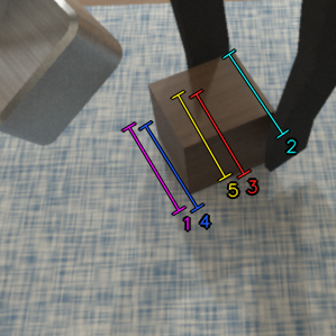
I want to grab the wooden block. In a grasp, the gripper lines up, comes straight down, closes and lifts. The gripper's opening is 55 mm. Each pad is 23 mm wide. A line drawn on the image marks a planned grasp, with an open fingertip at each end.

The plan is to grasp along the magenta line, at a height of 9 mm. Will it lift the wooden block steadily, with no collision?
No
